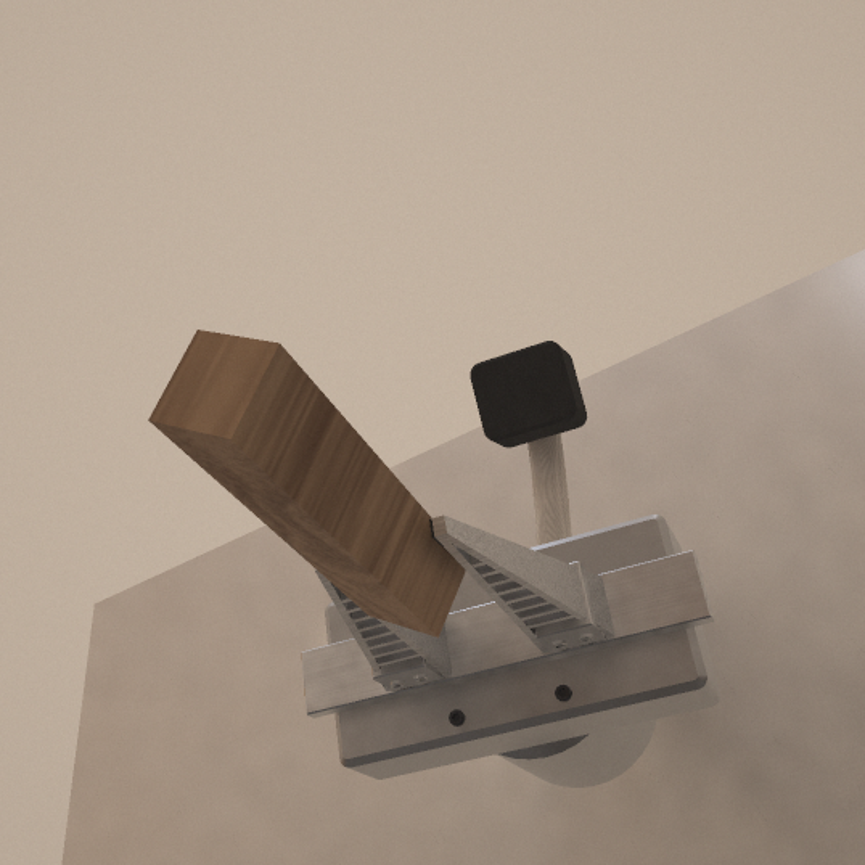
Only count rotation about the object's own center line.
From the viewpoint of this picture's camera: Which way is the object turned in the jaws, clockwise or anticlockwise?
clockwise
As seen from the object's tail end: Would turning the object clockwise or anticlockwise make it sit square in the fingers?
clockwise
